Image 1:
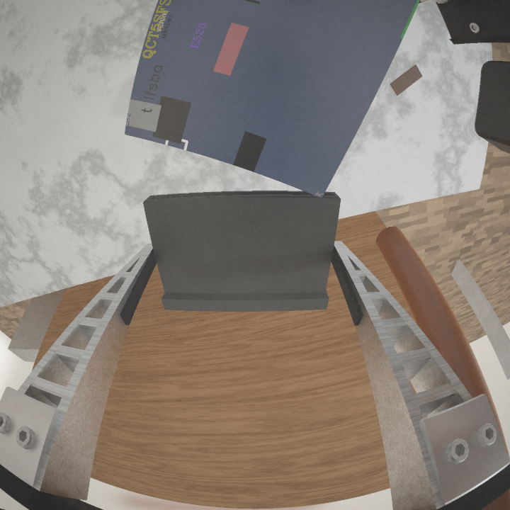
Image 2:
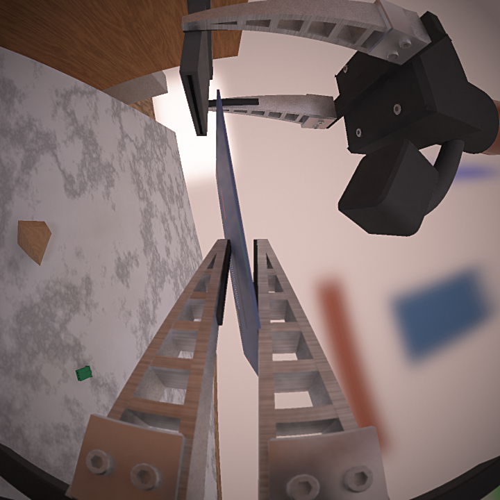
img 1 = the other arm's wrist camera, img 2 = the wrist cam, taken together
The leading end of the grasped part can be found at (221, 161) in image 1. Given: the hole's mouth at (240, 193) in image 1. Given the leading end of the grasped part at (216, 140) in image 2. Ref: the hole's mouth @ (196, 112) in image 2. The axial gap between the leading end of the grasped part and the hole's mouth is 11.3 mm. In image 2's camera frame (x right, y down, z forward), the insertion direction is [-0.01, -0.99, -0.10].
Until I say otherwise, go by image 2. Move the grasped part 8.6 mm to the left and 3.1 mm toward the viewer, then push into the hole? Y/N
No. Swing the grasped part's rear end 6 degrees to the left and 21 degrees away from the viewer, pivoting on its tip. Roll it 2 degrees anticlockwise, as seen from its rear end. Then make that move, and guide it straight in.

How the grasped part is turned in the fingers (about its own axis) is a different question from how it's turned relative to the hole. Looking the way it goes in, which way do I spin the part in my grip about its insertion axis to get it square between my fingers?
Counterclockwise

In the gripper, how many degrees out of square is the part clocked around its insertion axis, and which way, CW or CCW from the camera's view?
8° CW
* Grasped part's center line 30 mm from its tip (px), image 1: (264, 44)
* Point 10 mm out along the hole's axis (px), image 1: (238, 159)
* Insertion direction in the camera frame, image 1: [0.01, 0.85, 0.53]
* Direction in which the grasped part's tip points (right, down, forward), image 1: [-0.34, 0.72, 0.60]
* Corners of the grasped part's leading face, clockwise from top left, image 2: (216, 92), (219, 91), (217, 173), (215, 173)
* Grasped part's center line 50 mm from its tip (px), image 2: (234, 259)
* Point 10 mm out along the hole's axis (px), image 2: (195, 134)
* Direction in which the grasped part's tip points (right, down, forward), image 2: [-0.17, -0.96, 0.23]
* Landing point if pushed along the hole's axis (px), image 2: (217, 115)
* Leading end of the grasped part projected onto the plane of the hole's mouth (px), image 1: (224, 203)
